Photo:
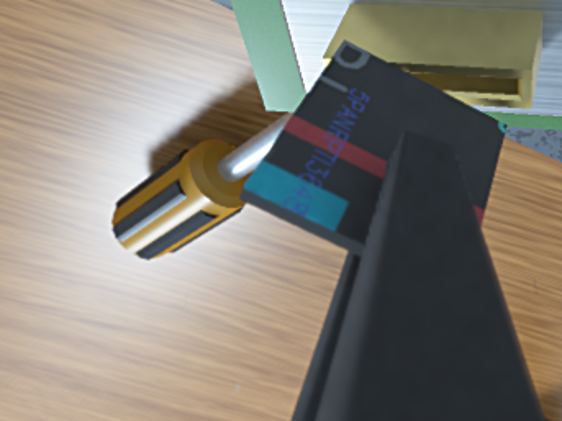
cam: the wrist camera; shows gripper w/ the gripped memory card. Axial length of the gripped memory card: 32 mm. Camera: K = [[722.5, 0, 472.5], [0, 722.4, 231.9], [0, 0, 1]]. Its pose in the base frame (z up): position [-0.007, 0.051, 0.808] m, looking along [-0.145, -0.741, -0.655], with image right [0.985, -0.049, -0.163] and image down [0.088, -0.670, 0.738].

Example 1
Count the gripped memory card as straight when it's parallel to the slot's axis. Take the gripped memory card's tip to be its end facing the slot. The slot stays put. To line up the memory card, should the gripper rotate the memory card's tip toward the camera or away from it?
Rotate the tip 7° toward the camera.
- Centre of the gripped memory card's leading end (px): (424, 88)
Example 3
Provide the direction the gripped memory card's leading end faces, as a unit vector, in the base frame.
[0.00, -0.13, -0.99]
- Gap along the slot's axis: 1 mm
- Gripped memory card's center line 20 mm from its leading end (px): (385, 176)
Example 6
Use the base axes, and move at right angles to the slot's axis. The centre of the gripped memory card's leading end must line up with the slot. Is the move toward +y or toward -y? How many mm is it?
0 mm
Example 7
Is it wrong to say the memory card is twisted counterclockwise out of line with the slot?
Yes
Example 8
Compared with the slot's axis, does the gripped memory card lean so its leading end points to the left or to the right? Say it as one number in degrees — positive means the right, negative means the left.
3
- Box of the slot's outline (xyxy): [336, 70, 518, 97]
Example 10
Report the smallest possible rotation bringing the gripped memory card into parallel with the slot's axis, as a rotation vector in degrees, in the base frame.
[8, 0, 0]
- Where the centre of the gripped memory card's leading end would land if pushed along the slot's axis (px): (426, 83)
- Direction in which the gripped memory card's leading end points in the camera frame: [0.17, -0.64, 0.75]
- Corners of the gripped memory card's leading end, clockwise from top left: (344, 38), (507, 124), (500, 135), (339, 51)
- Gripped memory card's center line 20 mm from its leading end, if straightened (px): (388, 194)
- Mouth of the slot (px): (426, 83)
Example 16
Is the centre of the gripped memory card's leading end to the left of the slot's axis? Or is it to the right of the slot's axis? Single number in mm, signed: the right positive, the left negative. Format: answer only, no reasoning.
0
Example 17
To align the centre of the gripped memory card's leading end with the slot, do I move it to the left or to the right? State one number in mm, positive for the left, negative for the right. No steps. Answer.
0
